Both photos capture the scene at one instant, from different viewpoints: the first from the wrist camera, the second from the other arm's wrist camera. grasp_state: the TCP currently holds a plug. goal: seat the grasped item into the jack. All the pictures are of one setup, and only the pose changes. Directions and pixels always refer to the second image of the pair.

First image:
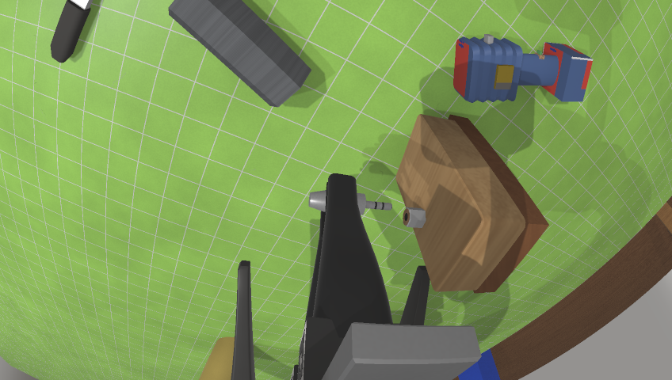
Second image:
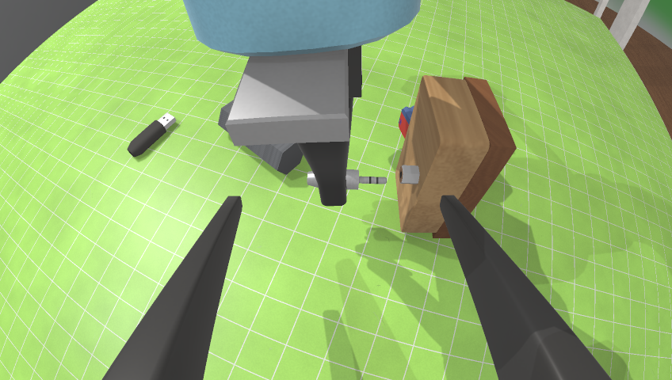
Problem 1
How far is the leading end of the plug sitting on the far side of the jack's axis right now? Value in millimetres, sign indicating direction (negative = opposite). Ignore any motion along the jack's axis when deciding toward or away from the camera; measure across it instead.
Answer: +5.0
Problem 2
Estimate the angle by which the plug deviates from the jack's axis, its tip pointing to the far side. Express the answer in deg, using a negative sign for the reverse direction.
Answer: 0
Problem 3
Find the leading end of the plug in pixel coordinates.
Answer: [386, 180]
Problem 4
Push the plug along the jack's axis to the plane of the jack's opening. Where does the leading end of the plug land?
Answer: [398, 181]

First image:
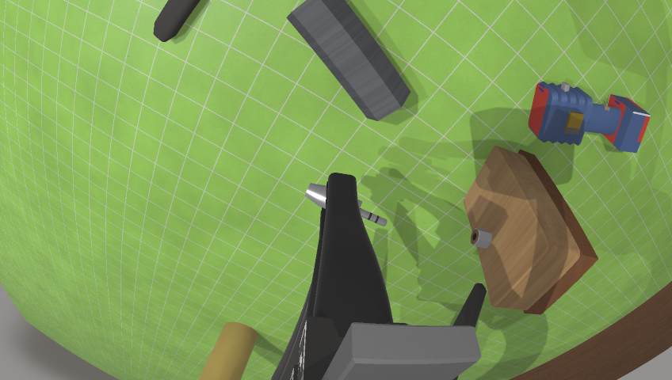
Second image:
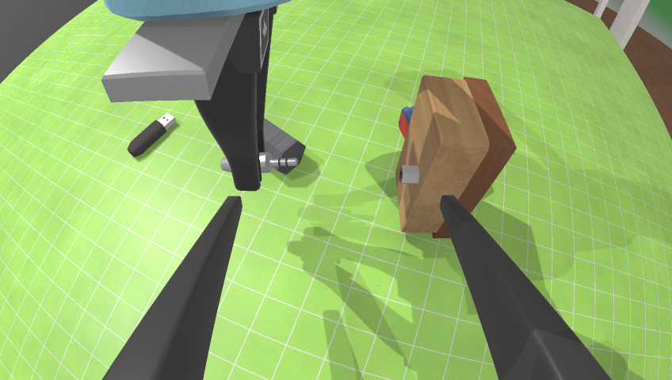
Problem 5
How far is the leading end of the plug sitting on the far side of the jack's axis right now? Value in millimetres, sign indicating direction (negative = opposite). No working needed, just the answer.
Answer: -4.4
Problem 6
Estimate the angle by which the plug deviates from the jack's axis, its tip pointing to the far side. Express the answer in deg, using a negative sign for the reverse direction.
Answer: -11
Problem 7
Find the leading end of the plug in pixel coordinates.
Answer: [297, 161]
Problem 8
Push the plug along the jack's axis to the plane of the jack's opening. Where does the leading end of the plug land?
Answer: [403, 165]

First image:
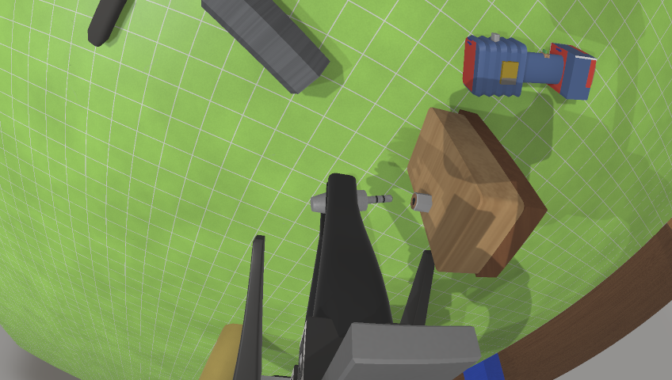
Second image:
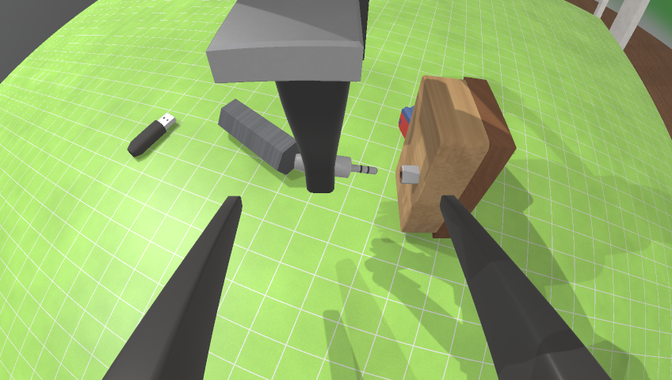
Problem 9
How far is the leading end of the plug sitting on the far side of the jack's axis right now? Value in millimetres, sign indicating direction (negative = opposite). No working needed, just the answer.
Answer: -0.4
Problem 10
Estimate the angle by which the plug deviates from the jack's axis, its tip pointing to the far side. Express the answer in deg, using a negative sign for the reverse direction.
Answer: +13
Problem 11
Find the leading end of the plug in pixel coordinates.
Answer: [376, 171]
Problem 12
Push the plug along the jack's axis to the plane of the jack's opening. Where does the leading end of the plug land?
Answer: [401, 172]

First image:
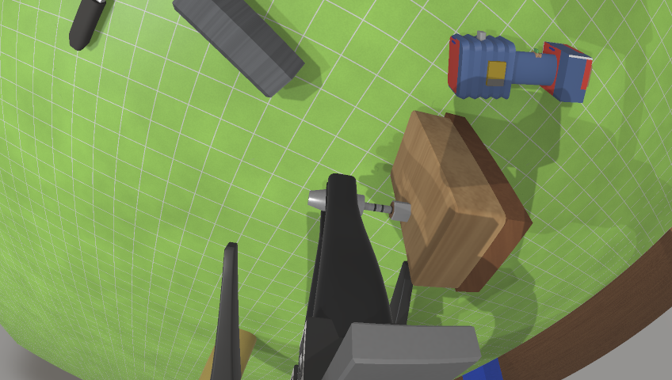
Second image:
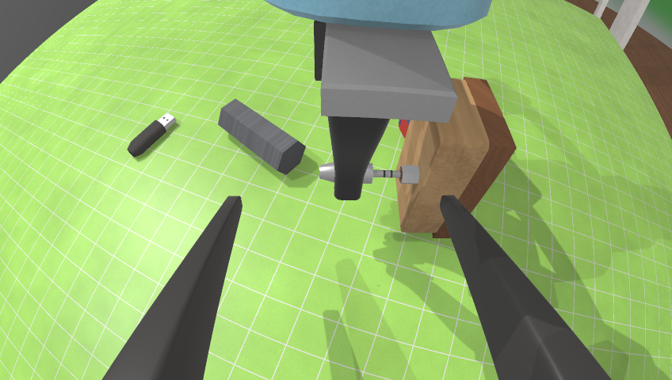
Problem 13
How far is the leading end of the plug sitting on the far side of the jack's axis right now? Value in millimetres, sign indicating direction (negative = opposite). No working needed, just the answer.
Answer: 0.0
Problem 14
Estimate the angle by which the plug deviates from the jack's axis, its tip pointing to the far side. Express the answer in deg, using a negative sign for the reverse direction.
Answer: 0
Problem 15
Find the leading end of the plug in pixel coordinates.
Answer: [400, 174]
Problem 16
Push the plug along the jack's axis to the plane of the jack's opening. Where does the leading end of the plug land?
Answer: [400, 174]

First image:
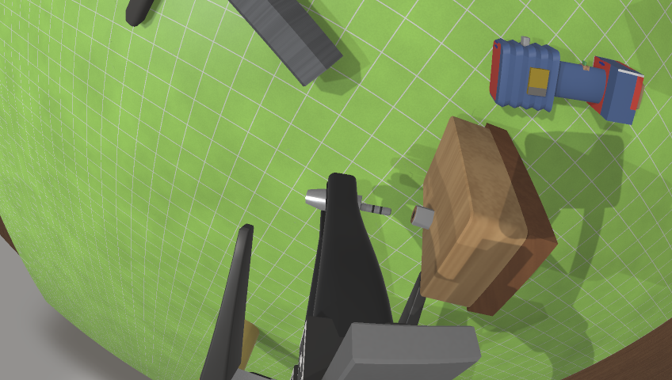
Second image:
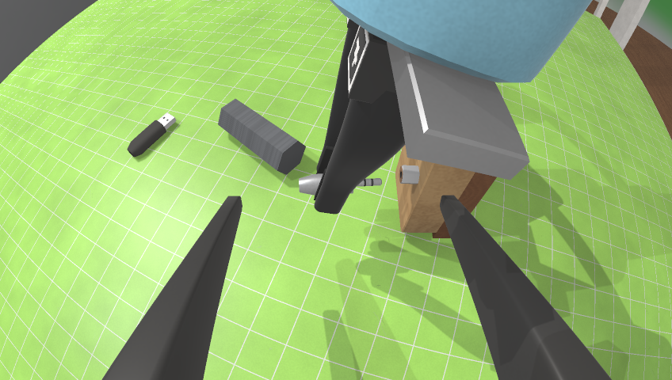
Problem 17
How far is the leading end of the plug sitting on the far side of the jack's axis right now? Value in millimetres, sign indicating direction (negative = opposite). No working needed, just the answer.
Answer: -0.9
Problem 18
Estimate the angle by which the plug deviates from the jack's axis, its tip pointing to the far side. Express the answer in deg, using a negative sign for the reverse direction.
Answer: +5
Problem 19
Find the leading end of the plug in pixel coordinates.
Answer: [381, 181]
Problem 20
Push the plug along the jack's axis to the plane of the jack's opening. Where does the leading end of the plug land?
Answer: [401, 182]

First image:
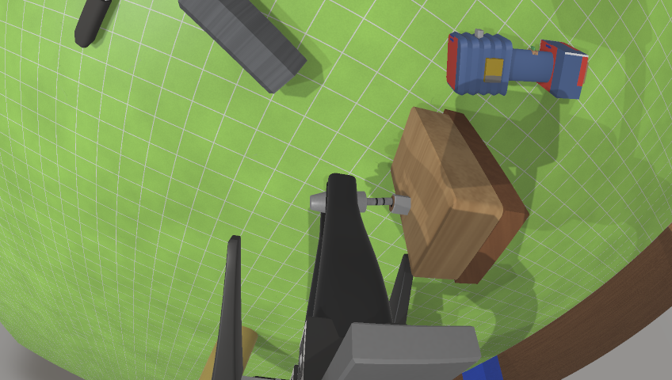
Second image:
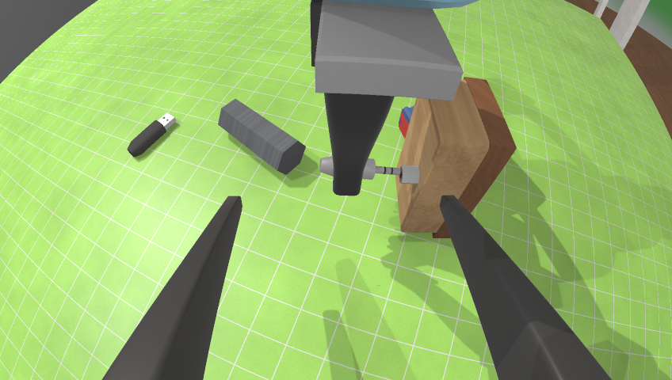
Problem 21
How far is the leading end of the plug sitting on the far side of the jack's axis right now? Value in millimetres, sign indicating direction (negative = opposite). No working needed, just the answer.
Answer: +0.7
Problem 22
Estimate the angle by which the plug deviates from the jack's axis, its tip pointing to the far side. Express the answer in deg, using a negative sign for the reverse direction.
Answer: +10
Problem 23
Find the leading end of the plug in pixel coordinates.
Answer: [400, 171]
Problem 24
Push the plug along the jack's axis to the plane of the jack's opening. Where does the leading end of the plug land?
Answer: [400, 171]
